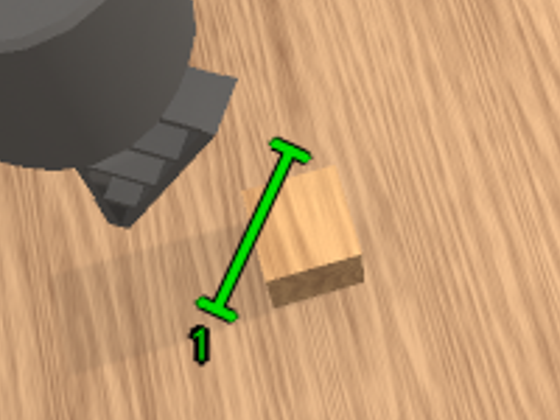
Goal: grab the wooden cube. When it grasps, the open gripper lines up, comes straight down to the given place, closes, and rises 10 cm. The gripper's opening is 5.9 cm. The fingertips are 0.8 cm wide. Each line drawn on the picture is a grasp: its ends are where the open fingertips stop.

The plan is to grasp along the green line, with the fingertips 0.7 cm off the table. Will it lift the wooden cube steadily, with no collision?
No
